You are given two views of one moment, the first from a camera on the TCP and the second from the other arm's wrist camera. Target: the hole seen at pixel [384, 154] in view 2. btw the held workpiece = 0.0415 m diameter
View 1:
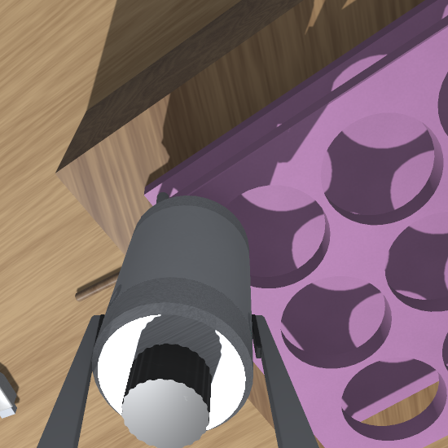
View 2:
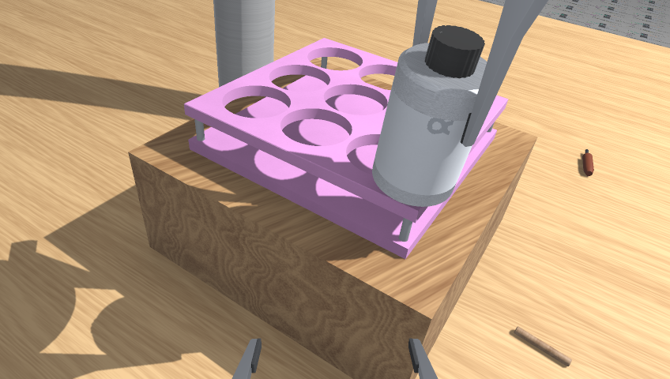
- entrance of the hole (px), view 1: [271, 238]
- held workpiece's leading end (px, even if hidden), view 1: [190, 245]
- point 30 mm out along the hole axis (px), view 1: [286, 286]
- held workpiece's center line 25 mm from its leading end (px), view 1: [184, 286]
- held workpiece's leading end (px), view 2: [411, 179]
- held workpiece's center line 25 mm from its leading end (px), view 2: [424, 140]
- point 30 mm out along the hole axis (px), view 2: [393, 106]
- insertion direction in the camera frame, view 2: [-0.09, 0.78, 0.62]
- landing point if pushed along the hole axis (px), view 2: [410, 186]
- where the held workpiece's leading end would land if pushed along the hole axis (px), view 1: [190, 239]
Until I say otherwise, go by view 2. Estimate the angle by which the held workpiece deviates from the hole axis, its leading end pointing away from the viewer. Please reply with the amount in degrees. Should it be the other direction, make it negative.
4.7
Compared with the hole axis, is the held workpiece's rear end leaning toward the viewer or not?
yes
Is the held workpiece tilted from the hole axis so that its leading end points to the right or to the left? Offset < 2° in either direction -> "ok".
left
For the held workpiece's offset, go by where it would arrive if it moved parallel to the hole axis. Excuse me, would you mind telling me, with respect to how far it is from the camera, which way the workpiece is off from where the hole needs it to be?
Too near the camera
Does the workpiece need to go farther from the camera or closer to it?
Farther from the camera, by 24.3 mm.
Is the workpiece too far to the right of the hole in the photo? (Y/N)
Y
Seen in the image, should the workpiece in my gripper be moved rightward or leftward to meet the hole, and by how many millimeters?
Leftward, 17.0 mm
